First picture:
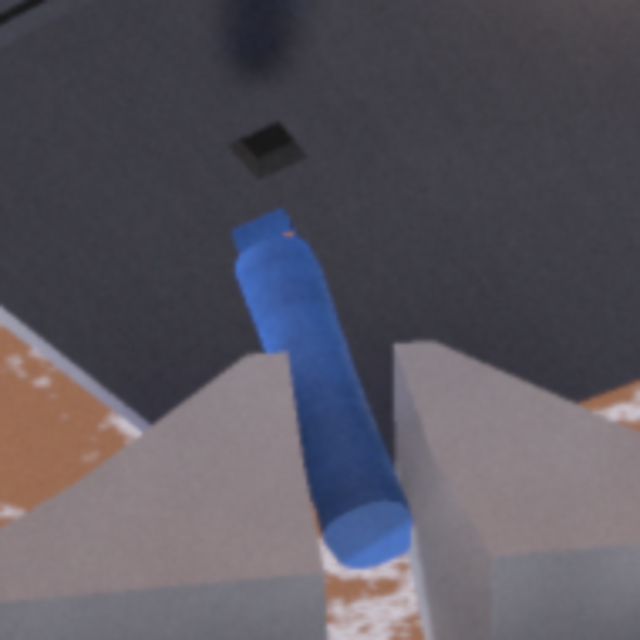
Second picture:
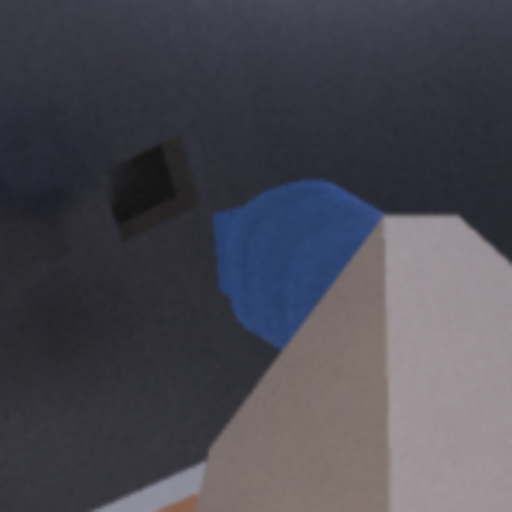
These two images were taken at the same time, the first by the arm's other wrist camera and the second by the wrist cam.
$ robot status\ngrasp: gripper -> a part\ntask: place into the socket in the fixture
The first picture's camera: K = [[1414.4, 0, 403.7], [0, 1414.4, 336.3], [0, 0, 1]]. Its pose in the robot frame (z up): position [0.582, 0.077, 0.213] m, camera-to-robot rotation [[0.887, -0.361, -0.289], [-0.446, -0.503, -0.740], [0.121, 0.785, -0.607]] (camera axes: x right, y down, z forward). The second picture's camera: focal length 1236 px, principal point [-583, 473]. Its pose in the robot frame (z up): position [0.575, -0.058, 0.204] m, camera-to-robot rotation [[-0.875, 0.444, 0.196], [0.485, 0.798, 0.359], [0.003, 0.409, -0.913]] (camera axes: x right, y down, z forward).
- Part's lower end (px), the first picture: [266, 234]
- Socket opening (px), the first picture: [268, 151]
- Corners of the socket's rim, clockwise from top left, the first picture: [226, 145], [278, 120], [309, 157], [258, 180]
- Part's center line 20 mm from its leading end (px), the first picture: [322, 395]
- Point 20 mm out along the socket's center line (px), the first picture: [281, 302]
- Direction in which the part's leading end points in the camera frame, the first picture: [-0.30, -0.75, 0.59]
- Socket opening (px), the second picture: [150, 189]
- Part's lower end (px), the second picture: [259, 240]
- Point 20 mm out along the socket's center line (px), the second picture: [326, 253]
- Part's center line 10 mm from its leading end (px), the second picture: [328, 282]
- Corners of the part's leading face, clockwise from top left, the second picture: [211, 213], [302, 191], [307, 267], [218, 287]
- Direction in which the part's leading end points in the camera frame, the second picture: [0.18, -0.42, 0.89]
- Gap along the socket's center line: 12.4 mm
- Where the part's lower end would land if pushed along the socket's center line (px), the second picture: [159, 202]
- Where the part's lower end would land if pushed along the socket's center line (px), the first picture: [258, 144]
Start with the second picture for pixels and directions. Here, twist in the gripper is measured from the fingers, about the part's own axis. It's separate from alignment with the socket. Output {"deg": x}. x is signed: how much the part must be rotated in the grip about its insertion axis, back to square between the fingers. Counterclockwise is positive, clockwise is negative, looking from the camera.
{"deg": -19}
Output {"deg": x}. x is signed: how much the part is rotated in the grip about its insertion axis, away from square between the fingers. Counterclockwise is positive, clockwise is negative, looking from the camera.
{"deg": 19}
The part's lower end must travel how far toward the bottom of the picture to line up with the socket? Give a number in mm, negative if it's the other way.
-0.7
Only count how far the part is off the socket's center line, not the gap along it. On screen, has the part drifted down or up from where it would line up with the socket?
Down
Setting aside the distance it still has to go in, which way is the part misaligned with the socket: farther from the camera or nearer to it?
Farther
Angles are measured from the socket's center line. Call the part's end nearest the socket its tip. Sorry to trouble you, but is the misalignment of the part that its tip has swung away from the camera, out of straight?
Yes
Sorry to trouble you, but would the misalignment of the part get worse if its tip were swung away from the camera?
Yes
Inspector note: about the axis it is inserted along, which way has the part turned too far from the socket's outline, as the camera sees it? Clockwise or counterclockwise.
clockwise
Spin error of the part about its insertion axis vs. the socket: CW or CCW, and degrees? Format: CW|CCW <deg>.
CW 11
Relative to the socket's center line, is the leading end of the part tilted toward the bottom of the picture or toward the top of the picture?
Up
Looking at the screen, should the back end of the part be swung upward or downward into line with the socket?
upward
